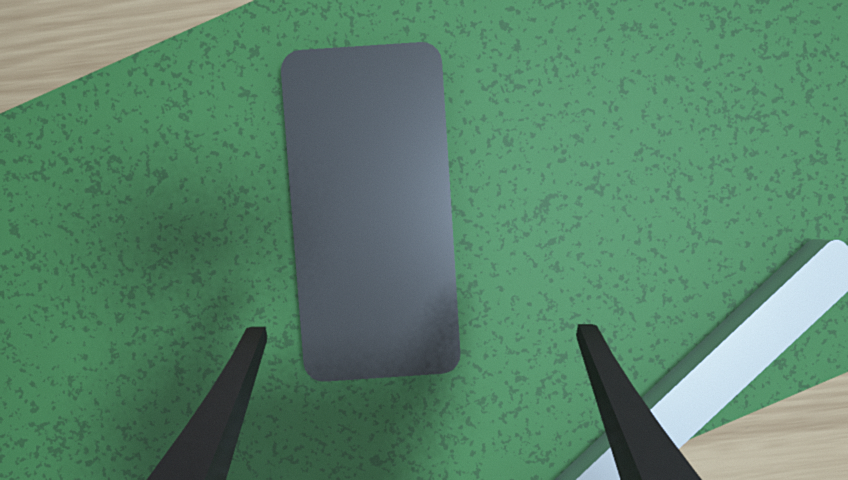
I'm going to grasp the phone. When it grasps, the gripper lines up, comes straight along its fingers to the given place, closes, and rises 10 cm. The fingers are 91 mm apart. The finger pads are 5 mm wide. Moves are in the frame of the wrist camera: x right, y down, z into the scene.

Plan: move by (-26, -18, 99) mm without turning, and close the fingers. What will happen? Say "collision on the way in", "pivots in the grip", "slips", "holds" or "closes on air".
holds

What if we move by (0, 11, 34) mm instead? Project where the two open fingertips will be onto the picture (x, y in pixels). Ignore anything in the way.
(295, 345) and (551, 343)

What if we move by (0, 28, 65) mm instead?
(311, 373) and (533, 371)

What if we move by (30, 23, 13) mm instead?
(373, 396) and (661, 394)

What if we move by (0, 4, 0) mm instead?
(267, 344) and (577, 342)

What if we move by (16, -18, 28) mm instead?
(337, 266) and (602, 265)

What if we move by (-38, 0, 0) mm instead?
(137, 331) and (448, 329)

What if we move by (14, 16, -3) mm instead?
(313, 388) and (628, 386)

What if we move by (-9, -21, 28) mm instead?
(264, 257) and (529, 255)
